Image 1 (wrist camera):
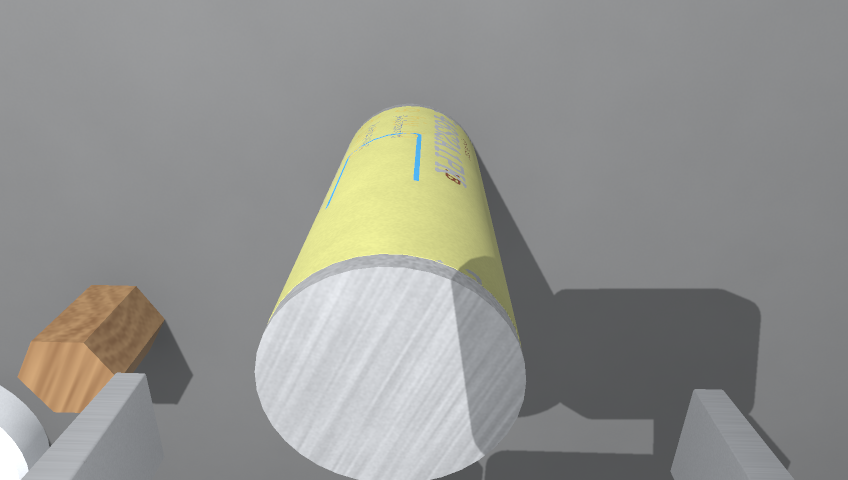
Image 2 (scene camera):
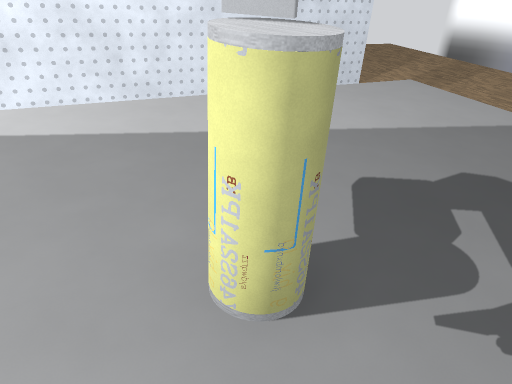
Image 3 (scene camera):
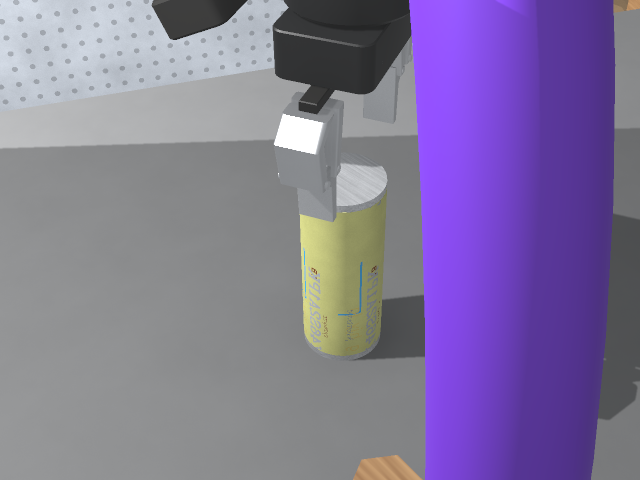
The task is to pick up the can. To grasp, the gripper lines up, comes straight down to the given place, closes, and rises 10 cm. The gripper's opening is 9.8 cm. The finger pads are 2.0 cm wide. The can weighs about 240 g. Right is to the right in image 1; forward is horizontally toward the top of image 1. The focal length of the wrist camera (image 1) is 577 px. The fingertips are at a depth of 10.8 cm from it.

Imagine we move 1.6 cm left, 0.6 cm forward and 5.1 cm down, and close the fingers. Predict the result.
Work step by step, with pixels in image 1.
Open fingertips: (174, 261) and (549, 272)
Their height above the table: 9.1 cm
Way in: clear.
The fingers overlap it by 4.3 cm from their tips.
Width at the pads: 5.6 cm
Once gripped, the pads press on it head-on.
Weight: about 240 g
Center of mass: (404, 239), 0.3 cm horizontally from the middle of where it's gripped
The pads can hold that.
Answer: It's held firmly, and lifts cleanly.
